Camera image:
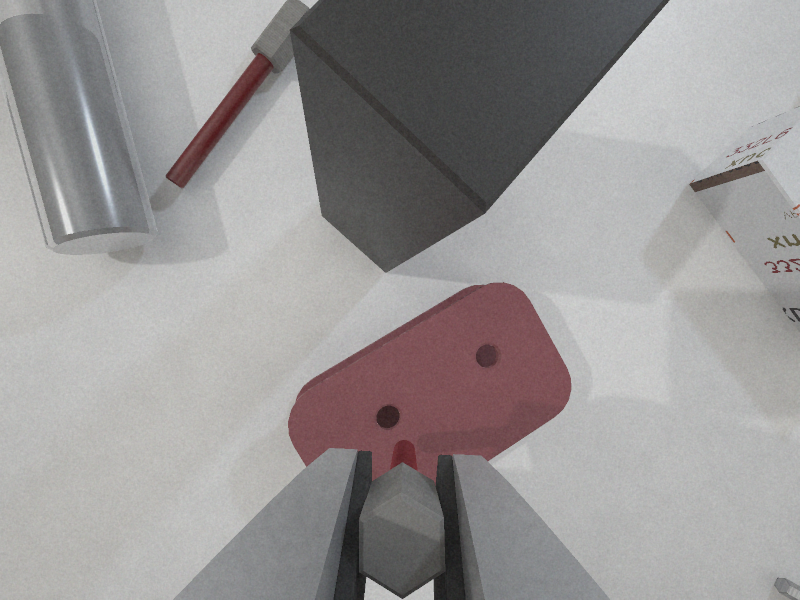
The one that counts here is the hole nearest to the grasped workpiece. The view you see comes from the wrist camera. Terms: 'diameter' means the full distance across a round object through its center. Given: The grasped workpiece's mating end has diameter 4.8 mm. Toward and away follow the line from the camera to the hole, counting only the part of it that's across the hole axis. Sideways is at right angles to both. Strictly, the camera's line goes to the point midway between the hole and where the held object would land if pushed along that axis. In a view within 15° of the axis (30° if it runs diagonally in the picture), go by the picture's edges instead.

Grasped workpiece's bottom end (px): [404, 450]
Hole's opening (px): [388, 418]
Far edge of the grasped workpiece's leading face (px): [408, 461]
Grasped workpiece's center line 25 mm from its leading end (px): [403, 475]
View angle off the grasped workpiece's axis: 9.0°
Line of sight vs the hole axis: 16.3°
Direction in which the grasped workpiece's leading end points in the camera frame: [0.01, 0.18, 0.98]
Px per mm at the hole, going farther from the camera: 4.1
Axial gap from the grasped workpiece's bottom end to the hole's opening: 7.0 mm
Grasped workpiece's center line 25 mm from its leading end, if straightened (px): [427, 501]
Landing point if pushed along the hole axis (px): [399, 440]
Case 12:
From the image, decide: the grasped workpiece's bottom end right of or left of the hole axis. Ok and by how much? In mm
0.2 mm right
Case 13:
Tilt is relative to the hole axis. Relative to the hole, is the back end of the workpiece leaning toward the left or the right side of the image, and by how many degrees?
Toward the left side, 4.2 degrees
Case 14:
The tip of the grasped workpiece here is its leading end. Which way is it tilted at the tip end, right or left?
right
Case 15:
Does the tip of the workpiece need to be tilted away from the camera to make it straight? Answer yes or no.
no
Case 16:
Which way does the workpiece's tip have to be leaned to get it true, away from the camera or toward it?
Toward
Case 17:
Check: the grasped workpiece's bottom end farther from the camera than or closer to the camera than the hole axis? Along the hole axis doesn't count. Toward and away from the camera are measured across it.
Farther
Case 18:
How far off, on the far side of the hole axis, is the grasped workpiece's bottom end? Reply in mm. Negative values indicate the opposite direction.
6.1
